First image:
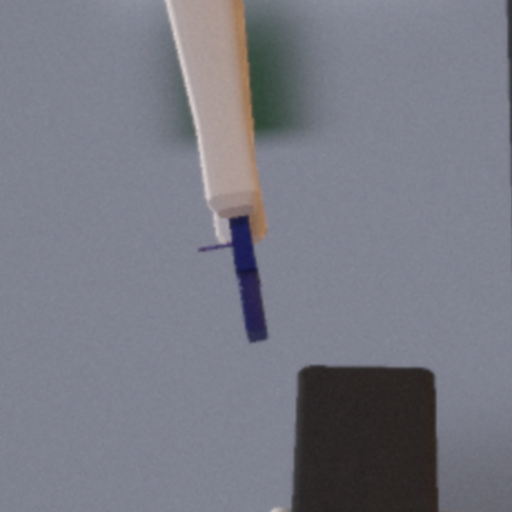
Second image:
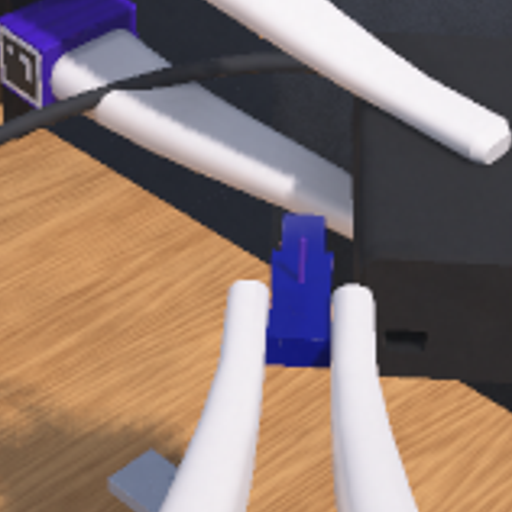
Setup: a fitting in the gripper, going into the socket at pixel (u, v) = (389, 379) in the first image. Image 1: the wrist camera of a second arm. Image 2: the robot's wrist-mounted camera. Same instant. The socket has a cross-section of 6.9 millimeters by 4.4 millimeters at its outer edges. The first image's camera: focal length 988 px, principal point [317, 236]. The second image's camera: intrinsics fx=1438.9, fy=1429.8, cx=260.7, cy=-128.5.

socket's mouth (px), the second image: [405, 341]
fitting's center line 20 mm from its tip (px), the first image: [241, 235]
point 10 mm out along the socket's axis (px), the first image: [389, 329]
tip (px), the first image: [257, 336]
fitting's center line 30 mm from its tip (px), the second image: [298, 343]
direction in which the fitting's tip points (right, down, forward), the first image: [0.17, 0.87, -0.46]
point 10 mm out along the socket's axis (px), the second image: [408, 392]
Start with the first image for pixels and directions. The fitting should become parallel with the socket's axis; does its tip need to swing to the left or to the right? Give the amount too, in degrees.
left, 12.0°
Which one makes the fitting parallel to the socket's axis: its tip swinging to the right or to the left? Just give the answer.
left
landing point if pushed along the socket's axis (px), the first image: [257, 345]
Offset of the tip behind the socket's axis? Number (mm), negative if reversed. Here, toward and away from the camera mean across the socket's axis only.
-15
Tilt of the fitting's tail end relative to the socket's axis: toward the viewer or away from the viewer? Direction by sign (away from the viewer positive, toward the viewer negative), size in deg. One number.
+0.1
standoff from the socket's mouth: 2 mm
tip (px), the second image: [303, 225]
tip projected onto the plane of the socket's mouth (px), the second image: [304, 217]
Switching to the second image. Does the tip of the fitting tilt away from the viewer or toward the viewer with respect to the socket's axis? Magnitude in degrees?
away, 12.0°
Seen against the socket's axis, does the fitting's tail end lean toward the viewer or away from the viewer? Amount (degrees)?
toward, 12.0°
